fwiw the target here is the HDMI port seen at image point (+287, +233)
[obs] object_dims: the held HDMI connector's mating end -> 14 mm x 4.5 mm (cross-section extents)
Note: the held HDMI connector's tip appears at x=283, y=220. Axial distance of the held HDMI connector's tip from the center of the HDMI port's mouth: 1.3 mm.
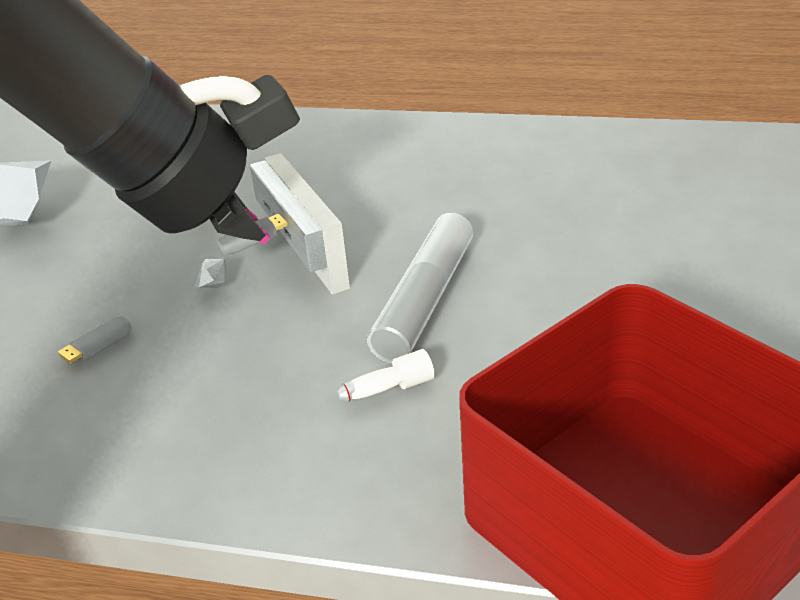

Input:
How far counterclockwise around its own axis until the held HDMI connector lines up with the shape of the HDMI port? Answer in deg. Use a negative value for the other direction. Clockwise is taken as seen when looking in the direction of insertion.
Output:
0
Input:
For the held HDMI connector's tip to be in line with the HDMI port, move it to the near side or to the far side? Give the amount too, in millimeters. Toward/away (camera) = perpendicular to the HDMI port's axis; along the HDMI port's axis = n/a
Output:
Hard to tell from this view: somewhere between 1.0 mm to the near side and 12.0 mm to the far side. I'd look again from closer, or from another side.
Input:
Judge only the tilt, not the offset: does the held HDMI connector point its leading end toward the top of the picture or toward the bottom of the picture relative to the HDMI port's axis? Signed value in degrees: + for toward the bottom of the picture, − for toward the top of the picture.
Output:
-7
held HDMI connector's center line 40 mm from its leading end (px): x=230, y=244
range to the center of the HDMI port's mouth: 66.1 cm
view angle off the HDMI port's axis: 77°
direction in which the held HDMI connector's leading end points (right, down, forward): [0.85, -0.42, 0.33]
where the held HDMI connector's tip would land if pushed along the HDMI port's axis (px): x=285, y=219
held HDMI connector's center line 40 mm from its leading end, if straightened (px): x=227, y=237
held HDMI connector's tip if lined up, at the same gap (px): x=285, y=234
